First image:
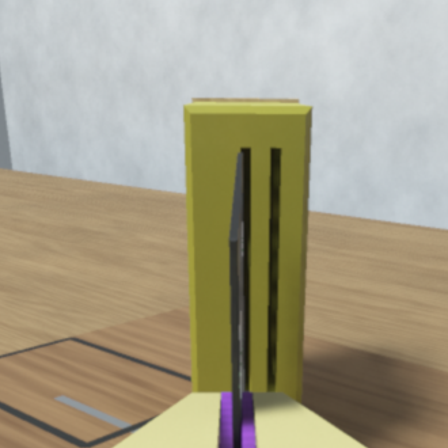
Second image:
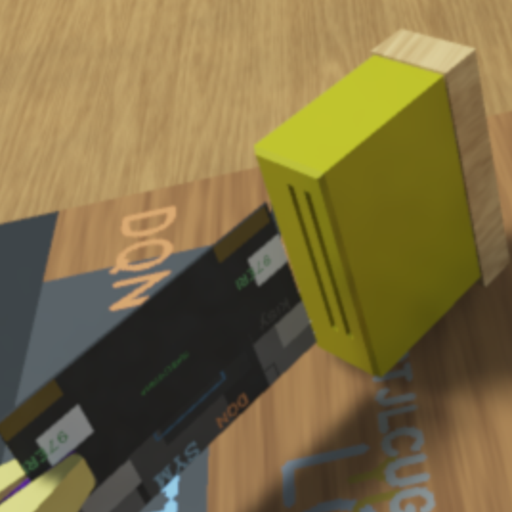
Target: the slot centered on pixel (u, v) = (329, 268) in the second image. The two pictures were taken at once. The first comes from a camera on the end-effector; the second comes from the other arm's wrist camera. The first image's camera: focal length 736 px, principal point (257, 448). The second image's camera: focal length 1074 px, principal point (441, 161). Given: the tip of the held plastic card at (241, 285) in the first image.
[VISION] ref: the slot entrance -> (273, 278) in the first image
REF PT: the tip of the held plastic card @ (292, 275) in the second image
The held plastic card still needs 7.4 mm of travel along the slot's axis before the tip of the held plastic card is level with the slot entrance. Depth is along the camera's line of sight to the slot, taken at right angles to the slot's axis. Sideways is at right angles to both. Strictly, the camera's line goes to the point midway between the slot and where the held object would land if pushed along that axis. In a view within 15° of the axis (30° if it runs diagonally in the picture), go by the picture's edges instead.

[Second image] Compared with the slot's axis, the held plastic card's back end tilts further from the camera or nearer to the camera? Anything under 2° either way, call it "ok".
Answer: ok
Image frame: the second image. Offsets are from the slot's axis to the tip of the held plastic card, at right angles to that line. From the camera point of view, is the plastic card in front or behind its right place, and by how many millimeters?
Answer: Behind, 5.0 mm
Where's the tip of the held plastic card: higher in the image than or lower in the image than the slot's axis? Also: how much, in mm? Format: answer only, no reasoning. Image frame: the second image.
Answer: 5.4 mm higher
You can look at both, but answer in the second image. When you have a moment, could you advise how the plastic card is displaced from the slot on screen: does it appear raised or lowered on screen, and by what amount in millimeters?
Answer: Raised, 5.4 mm
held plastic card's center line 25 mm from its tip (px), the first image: (240, 319)
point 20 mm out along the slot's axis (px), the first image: (277, 301)
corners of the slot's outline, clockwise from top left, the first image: (270, 147), (281, 147), (276, 392), (266, 392)
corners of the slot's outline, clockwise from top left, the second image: (303, 190), (309, 192), (352, 338), (346, 335)
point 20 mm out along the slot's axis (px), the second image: (279, 312)
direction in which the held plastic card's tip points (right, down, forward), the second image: [0.62, -0.56, 0.55]
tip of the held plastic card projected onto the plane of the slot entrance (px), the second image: (310, 259)
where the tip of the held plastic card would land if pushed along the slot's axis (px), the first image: (241, 277)
